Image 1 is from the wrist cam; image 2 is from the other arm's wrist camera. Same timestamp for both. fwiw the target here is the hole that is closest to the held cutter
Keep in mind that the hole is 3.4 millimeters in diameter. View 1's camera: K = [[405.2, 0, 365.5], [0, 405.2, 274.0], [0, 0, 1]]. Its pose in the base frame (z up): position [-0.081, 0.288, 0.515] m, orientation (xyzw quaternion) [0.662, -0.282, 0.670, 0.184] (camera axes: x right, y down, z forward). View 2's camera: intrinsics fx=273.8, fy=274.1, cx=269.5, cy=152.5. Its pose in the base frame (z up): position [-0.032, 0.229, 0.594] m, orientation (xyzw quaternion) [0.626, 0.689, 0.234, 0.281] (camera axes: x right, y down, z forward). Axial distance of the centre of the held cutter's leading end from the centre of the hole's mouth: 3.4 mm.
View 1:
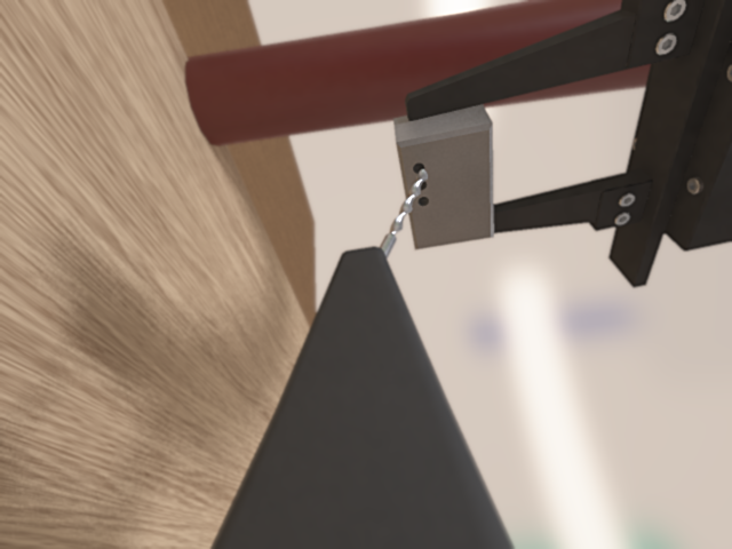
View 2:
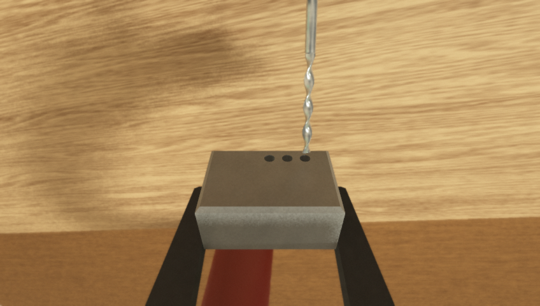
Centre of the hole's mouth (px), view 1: (418, 168)
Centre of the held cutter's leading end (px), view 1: (424, 173)
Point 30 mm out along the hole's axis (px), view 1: (430, 231)
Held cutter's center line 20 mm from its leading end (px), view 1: (402, 216)
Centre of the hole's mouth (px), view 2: (305, 158)
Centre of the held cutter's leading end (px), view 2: (306, 152)
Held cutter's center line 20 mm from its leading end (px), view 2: (308, 85)
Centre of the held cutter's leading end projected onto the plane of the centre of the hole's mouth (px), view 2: (305, 160)
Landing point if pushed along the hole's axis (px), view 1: (423, 167)
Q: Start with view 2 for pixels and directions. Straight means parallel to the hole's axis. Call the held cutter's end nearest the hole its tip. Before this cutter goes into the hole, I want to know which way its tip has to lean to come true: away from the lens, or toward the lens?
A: Away from the lens
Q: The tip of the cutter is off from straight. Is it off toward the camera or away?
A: toward
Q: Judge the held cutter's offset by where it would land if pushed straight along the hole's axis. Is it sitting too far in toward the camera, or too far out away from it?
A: Too far in toward the camera
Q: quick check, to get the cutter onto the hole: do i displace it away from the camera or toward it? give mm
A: away from the camera, 1.3 mm
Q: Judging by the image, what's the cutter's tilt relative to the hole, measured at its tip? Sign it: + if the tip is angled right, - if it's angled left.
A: 4°
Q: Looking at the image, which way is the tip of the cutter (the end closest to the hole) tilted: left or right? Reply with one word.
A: right
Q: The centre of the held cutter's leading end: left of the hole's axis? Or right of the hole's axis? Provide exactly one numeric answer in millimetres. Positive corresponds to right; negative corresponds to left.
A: 0.2
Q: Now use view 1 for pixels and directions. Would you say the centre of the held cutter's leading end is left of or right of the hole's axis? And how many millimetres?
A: 1.3 mm right
